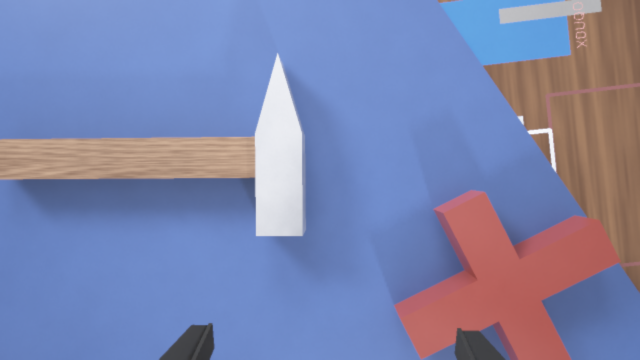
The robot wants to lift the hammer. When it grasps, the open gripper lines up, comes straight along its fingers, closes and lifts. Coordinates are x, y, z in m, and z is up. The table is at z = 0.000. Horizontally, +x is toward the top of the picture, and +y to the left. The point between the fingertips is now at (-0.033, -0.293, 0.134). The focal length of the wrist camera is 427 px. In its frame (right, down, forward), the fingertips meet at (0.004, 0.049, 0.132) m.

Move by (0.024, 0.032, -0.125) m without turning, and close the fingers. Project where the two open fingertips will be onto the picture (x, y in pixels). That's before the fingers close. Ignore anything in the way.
(219, 216) and (342, 218)

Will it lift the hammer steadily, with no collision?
Yes.

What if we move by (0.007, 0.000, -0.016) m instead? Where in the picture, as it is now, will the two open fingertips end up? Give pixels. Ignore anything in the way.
(225, 297) and (441, 301)

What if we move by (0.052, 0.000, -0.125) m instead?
(272, 171) and (396, 172)
